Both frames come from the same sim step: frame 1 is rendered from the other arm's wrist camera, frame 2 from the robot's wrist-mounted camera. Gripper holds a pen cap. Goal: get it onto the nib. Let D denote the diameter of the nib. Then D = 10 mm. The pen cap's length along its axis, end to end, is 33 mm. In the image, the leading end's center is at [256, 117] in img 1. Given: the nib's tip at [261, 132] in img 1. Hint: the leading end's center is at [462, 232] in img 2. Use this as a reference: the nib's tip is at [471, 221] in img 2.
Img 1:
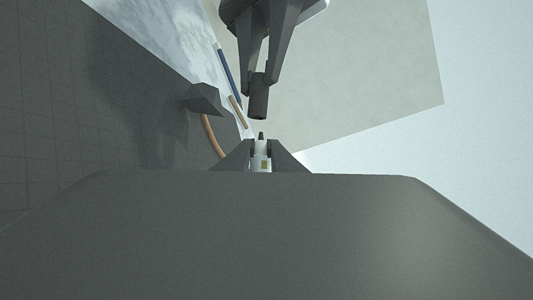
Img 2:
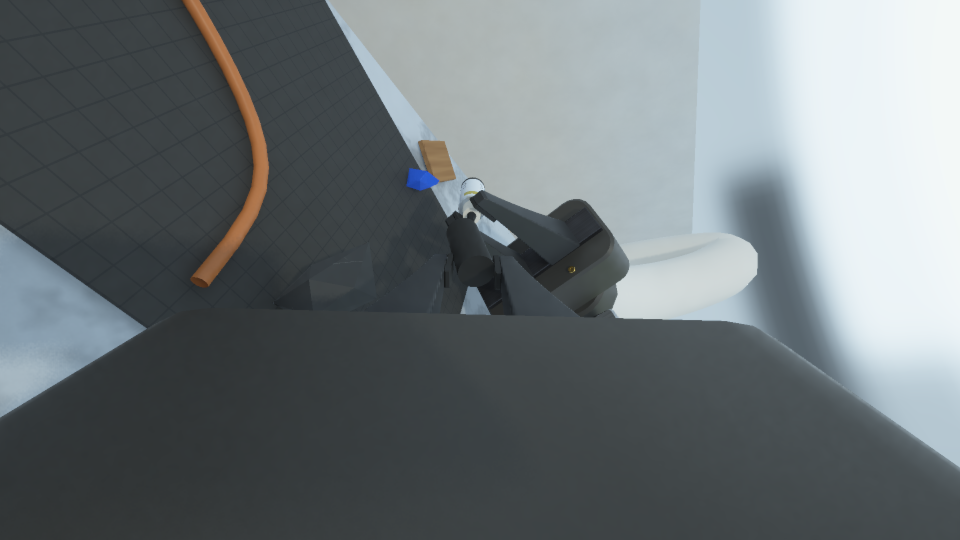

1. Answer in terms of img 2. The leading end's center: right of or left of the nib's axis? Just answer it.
left
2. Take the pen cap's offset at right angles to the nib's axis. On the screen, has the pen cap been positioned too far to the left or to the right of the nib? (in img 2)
It has been positioned too far to the left.
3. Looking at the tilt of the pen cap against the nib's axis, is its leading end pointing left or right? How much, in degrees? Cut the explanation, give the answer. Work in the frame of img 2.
left, 12.5°
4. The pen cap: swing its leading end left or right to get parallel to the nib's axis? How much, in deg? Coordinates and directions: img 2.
right, 12.5°
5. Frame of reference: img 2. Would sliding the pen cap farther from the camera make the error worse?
Yes
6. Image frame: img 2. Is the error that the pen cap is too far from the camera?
Yes
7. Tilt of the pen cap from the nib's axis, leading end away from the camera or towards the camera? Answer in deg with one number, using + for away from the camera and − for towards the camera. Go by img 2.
-6.5
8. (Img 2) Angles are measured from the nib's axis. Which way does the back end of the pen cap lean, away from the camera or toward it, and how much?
Away from the camera, 6.5 degrees.
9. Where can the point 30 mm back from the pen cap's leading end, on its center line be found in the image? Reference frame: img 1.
[260, 80]
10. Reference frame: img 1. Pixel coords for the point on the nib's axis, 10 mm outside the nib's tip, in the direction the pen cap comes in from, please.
[261, 120]
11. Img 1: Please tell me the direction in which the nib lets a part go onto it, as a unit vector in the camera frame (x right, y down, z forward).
[-0.01, 0.96, -0.30]
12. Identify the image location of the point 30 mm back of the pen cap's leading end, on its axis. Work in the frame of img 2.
[475, 267]
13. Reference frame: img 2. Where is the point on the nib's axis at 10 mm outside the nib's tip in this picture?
[470, 228]
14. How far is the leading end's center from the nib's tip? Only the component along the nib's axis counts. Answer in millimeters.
13 mm
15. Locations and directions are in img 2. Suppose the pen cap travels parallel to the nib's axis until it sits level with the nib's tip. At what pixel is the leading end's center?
[463, 222]
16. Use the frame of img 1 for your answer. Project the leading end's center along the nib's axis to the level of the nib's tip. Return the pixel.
[256, 133]
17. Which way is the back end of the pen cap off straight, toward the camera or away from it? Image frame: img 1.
Toward the camera, by 13.5°.
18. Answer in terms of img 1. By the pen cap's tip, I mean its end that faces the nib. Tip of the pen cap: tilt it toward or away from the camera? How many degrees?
Toward, 13.5°
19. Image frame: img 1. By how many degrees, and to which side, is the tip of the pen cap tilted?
4.1° to the left
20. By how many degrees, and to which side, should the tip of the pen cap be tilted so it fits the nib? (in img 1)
4.1° to the right
